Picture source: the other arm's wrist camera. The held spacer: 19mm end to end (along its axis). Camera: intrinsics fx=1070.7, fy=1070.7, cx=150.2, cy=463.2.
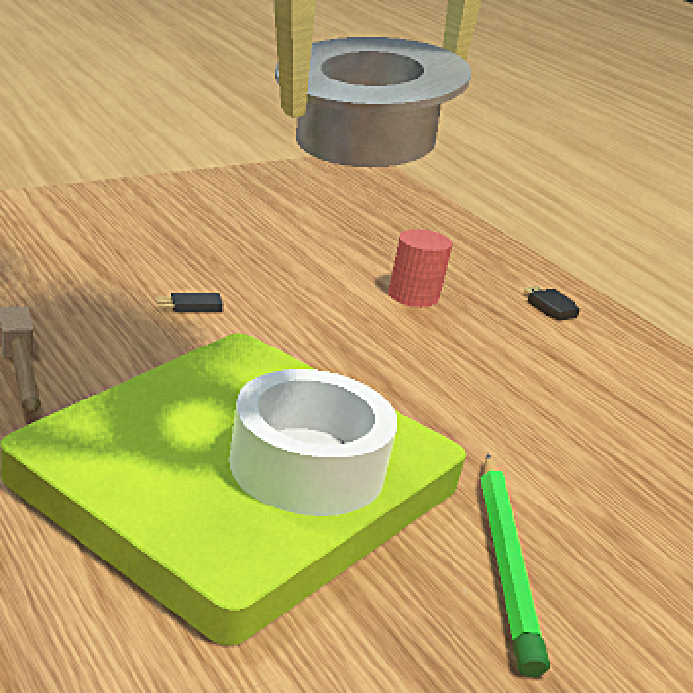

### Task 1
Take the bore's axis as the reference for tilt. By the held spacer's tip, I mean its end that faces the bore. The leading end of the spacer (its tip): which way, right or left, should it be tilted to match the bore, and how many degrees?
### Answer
Left, 5°
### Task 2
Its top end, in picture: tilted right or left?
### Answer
left
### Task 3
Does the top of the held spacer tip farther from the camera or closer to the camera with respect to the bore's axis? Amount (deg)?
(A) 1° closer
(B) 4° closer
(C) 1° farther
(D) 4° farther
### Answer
B
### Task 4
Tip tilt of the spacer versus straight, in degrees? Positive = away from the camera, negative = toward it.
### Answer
+4°
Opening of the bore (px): (316, 410)
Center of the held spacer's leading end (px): (365, 138)
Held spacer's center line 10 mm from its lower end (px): (368, 102)
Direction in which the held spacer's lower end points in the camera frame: [0.03, 0.78, 0.63]
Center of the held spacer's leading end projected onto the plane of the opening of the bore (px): (316, 410)
